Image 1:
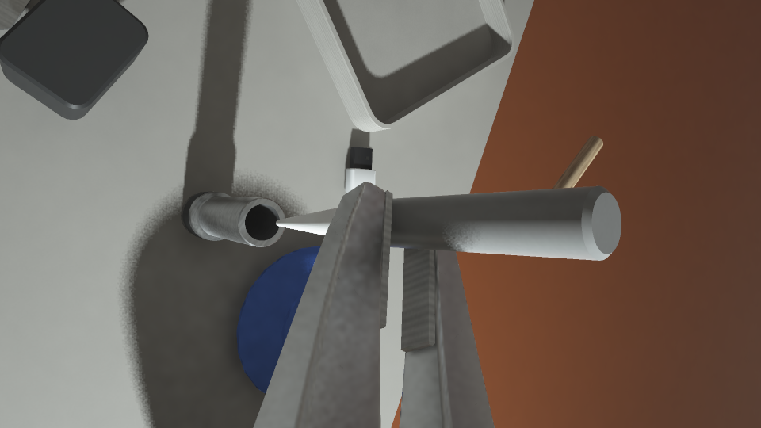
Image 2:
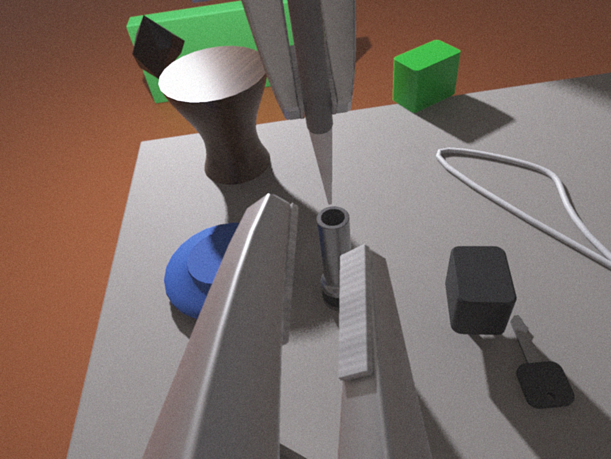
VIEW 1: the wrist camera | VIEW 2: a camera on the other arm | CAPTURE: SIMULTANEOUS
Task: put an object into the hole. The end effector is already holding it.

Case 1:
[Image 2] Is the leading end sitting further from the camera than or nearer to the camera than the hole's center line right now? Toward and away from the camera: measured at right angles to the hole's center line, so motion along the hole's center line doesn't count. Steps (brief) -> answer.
Image 2: leading end at (330, 203), hole at (332, 217)
Image 1: leading end at (278, 222), hole at (262, 222)
Let g be the gap along the axis, d the offset away from image 2's camera, and s the offset to the right in image 2
s ≈ -0.8 mm
In image 2 it looks 7.1 mm out along the axis: 0.7 g + 0.71 d = 7.1
In image 1 it looks -0.5 mm across the axis (down is positive): 0.94 d - 0.35 s = -0.5
Solving: g = 11.0 mm, d = -0.8 mm
Answer: Nearer
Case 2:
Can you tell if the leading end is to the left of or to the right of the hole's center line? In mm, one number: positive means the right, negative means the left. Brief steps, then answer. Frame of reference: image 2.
Leading end at (330, 203), hole at (332, 217)
Gap along the axis ≈ 11.0 mm
Pushed straight in, it lands at (331, 218)
Its miss has a component of 1.6 px to the left
Scale that way ≈ 1.94 px/mm
Offset = 1.6 / 1.94 = 0.8 mm
Answer: -0.8
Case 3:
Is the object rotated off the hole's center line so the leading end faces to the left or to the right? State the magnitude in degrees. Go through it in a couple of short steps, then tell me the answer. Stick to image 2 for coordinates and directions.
Leading end at (330, 203)
50 mm back along its center line: (319, 123)
If it were straight, that would be at (322, 117)
The difference has a component of 3.0 px to the left
At about 2.38 px/mm, that's 3.0 / 2.38 = 1.3 mm
Its tail end leans asin(1.3 / 50) = 1° that way, so its leading end points to the right
Answer: 1° right
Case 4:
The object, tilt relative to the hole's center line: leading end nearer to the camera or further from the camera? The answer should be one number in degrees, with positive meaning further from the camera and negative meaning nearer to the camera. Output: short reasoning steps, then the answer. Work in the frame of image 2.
Leading end at (330, 203)
50 mm back along its center line: (319, 123)
If it were straight, that would be at (322, 117)
The difference has a component of 4.7 px nearer to the camera
At about 1.35 px/mm, that's 4.7 / 1.35 = 3.5 mm
Its tail end leans asin(3.5 / 50) = 4° that way, so its leading end points further from the camera
Answer: 4
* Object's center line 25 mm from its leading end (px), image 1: (319, 222)
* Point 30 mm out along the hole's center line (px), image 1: (301, 227)
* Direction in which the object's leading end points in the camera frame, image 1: [-0.63, 0.03, 0.78]
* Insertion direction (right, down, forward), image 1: [-0.59, -0.02, 0.81]
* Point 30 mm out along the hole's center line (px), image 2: (328, 172)
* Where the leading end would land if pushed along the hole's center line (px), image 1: (265, 221)
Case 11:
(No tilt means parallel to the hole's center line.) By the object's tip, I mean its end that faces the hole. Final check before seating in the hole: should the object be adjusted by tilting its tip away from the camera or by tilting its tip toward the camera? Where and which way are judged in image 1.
It should be adjusted by tilting its tip 3° away from the camera.
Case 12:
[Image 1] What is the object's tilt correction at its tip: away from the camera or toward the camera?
The tip needs 3° away from the camera.
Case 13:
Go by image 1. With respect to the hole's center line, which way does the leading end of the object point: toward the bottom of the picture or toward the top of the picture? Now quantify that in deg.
3° down
